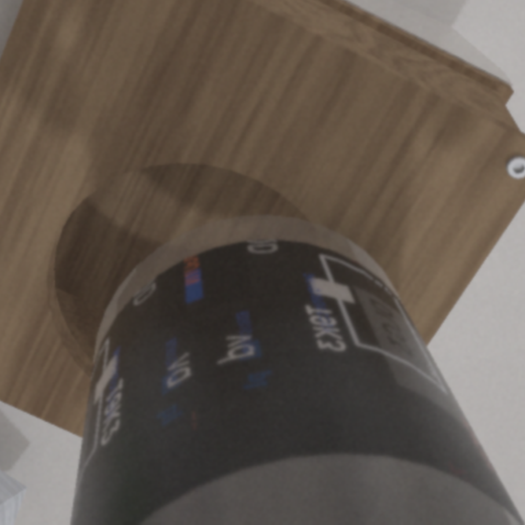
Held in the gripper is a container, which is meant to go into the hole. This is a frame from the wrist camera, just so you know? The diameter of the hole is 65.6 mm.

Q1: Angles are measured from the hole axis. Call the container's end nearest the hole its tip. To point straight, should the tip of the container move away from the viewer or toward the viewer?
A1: toward
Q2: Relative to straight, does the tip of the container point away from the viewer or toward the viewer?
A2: away
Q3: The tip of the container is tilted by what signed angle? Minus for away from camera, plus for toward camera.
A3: -5.3°
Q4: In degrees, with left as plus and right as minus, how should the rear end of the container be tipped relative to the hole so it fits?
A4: +10.6°
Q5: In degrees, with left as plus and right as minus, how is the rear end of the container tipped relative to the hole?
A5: -10.6°
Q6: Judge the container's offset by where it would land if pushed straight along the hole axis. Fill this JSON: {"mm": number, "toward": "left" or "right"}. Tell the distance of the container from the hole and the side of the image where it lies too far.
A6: {"mm": 15, "toward": "right"}
